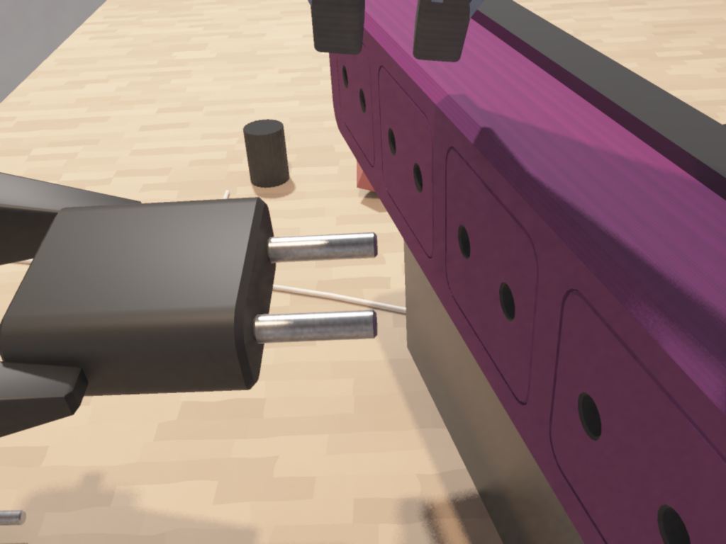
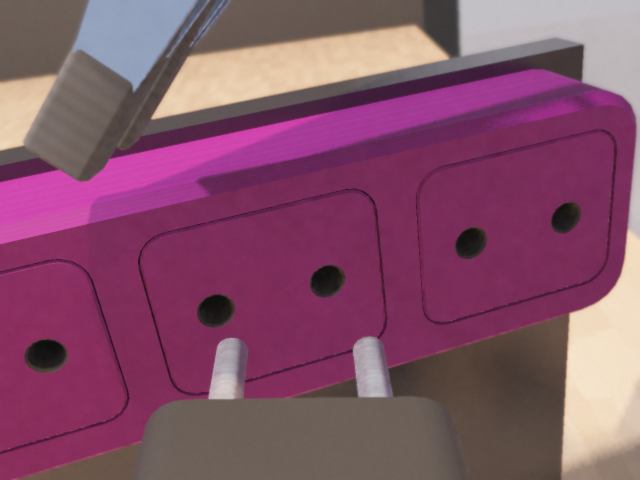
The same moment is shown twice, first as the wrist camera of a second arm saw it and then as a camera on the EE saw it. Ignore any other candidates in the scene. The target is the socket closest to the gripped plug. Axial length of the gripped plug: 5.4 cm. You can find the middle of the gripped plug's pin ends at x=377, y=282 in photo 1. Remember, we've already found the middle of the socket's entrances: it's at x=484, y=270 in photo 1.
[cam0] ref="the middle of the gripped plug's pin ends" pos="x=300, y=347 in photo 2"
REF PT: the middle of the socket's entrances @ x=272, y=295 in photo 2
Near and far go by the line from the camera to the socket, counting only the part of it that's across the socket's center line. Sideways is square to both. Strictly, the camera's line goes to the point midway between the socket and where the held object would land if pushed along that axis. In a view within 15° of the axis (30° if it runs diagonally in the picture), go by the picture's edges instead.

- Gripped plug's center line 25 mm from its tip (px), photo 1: x=221, y=289
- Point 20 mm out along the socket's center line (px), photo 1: x=366, y=292
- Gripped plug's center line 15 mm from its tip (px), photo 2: x=301, y=423
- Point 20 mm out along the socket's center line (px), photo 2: x=306, y=363
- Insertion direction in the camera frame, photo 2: [-0.29, -0.41, 0.86]
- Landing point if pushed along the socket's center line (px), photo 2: x=270, y=288
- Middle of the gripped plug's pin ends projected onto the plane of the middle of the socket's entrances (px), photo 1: x=484, y=262
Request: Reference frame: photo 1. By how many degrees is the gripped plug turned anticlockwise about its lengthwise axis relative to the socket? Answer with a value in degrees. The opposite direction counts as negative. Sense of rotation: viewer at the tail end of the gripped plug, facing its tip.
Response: -7
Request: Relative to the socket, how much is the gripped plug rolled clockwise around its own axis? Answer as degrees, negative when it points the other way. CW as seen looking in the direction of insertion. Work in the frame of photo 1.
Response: +7
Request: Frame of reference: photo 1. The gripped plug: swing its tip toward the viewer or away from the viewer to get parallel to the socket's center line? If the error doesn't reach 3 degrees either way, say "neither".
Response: Away
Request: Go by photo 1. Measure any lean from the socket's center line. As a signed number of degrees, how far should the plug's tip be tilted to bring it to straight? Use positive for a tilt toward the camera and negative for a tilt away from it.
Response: -14°
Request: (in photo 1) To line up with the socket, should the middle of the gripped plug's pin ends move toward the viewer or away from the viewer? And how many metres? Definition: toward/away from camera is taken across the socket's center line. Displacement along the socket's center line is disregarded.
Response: 0.001 m away
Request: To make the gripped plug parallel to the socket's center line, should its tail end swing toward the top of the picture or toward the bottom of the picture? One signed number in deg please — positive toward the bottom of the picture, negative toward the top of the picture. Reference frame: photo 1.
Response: +8
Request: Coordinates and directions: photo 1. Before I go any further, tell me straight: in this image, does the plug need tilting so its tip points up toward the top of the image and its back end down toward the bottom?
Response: Yes
